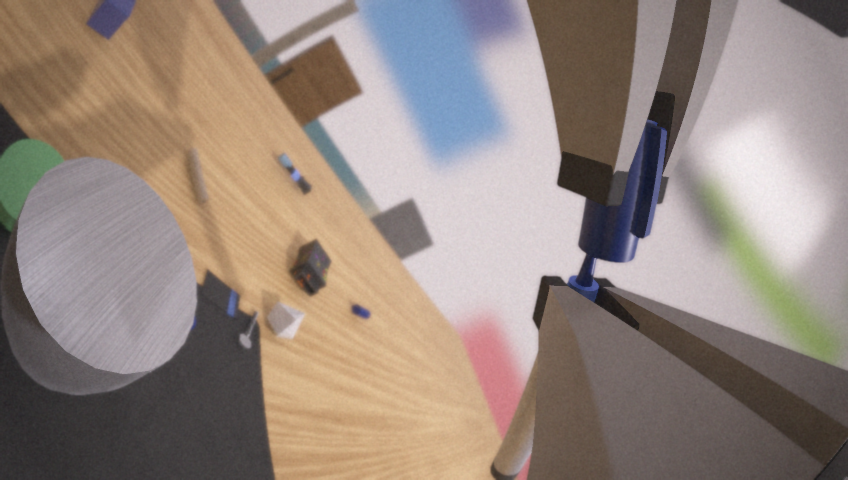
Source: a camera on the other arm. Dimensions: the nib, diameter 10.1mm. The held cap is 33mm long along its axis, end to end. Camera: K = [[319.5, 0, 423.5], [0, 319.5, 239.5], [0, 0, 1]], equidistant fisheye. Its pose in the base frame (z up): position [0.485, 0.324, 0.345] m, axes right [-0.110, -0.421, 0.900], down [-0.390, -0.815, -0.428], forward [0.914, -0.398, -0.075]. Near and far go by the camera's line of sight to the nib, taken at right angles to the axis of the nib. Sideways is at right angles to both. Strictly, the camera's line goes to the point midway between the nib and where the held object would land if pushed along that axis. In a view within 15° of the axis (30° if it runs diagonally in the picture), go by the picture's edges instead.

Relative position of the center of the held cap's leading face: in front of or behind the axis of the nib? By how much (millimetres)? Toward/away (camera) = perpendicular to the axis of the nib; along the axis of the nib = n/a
in front, 4 mm

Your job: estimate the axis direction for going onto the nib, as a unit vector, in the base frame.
[0.00, -0.88, -0.47]

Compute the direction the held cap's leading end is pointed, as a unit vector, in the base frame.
[-0.03, -0.90, -0.44]

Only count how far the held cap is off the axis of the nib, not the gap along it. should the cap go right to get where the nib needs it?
no

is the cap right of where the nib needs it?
yes

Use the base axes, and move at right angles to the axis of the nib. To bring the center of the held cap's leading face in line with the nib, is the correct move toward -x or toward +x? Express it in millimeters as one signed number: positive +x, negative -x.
5

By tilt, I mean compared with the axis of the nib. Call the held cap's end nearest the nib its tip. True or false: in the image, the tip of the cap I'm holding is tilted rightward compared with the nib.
True
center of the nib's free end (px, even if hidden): (592, 251)
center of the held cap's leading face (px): (606, 250)
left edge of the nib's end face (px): (587, 249)
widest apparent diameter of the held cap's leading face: 58 px
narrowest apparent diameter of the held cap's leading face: 20 px
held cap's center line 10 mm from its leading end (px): (613, 212)
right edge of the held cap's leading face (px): (634, 257)
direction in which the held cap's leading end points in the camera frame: [-0.02, 0.93, 0.36]
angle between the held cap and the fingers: 4 deg
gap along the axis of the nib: 2 mm
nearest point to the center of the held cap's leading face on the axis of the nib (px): (594, 242)
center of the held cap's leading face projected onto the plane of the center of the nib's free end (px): (603, 259)
